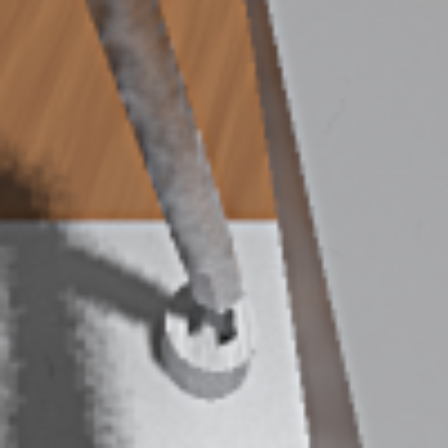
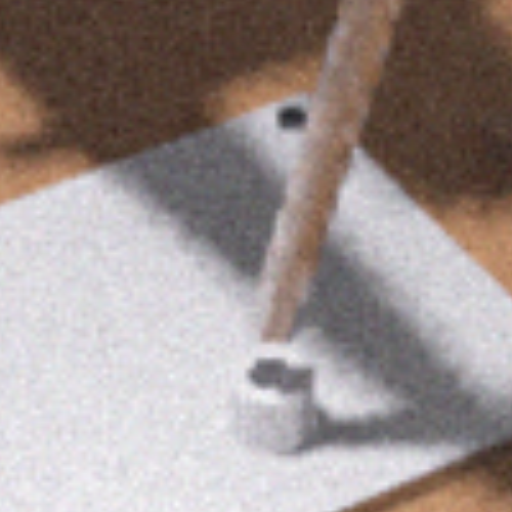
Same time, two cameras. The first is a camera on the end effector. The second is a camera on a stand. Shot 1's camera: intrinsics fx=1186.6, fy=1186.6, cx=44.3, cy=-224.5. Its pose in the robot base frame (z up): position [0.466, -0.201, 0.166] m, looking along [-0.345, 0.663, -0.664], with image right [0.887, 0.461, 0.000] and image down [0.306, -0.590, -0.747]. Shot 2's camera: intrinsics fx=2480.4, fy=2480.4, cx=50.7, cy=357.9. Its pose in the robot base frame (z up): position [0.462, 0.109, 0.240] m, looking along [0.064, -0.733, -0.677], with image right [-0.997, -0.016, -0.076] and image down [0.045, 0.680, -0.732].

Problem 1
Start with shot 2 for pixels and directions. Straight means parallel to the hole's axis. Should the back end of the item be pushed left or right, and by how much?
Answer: Left, 15°
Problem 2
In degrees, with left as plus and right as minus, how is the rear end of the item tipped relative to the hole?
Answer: -15°
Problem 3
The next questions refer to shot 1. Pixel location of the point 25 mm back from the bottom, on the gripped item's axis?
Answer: [181, 175]
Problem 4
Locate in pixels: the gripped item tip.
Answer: [219, 288]
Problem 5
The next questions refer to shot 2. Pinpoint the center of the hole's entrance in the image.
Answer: [270, 374]
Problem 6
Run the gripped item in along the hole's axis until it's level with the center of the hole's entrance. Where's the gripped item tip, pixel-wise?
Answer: [271, 377]
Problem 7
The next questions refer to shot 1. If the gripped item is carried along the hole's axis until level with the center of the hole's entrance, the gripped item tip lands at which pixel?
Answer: [212, 317]
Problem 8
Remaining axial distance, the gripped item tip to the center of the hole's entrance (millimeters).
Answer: 8.1 mm
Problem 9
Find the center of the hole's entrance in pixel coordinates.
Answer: [211, 323]
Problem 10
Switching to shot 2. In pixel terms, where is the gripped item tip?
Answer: [270, 332]
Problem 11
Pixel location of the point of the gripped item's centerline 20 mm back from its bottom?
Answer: [308, 210]
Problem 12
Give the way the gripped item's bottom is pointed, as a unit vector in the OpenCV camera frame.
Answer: [-0.18, 0.76, 0.62]
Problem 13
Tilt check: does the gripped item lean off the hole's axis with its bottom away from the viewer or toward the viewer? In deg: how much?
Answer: 5° toward
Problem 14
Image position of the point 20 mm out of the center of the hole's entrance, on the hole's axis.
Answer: [268, 260]
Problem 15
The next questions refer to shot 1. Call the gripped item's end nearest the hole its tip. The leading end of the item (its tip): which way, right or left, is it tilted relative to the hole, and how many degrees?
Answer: Right, 15°
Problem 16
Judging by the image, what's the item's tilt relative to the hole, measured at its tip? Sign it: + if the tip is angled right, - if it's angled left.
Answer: 15°
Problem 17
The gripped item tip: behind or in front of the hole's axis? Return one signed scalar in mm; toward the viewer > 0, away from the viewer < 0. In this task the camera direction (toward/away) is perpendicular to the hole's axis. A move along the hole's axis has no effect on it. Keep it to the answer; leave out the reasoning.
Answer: -0.7
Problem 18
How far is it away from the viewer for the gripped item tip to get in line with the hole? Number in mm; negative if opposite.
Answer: -0.7
